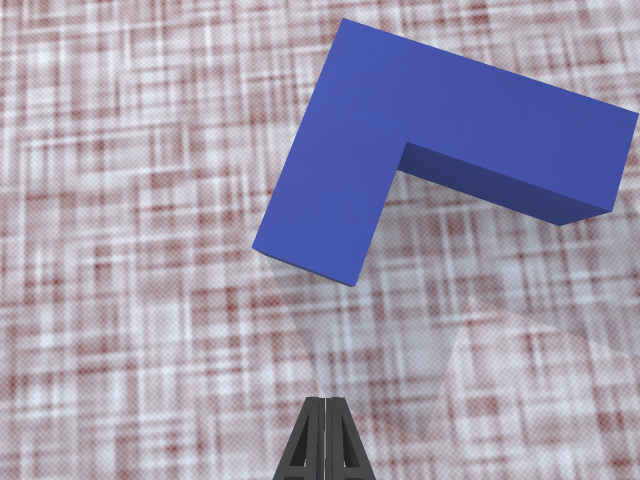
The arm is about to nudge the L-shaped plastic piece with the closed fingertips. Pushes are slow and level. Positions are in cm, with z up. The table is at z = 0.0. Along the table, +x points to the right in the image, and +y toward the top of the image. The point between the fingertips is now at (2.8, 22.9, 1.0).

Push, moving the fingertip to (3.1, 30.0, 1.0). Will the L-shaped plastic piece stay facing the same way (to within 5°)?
No

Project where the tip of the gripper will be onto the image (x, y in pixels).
(335, 146)
